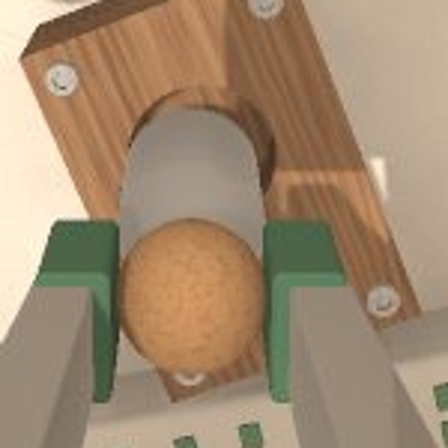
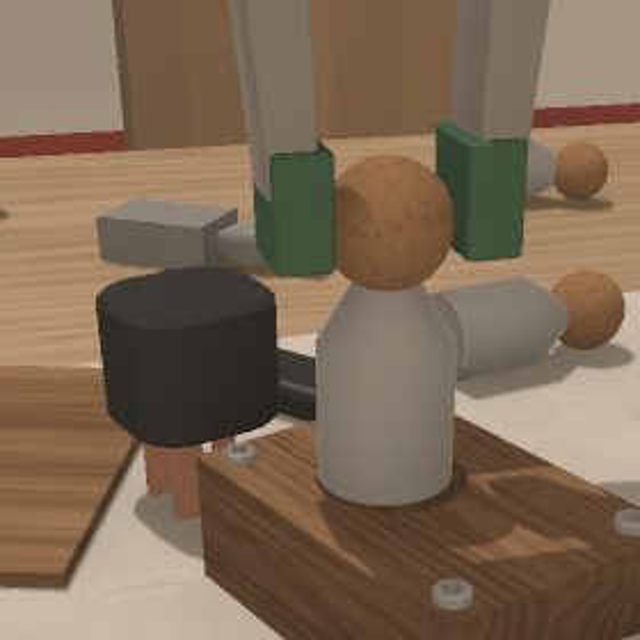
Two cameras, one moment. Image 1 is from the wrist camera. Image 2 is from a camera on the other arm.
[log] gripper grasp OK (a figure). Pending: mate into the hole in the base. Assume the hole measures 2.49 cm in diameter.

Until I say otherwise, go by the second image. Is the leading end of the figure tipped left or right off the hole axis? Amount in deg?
0 degrees
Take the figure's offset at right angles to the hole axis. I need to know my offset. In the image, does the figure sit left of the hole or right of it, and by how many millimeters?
Left of it, 1.3 mm
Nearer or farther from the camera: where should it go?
farther
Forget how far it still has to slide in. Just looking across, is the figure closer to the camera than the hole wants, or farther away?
closer
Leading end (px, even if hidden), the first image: (191, 169)
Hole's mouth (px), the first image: (202, 157)
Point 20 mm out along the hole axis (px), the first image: (203, 204)
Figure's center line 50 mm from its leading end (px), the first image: (191, 331)
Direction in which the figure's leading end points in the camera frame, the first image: [0.00, -0.24, 0.97]
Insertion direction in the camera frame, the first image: [0.00, -0.22, 0.98]
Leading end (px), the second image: (384, 475)
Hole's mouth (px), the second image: (392, 477)
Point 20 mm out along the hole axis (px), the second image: (393, 362)
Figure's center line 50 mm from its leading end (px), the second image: (388, 163)
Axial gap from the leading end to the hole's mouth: 1.4 mm
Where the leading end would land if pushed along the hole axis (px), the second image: (384, 483)
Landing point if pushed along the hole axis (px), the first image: (191, 166)
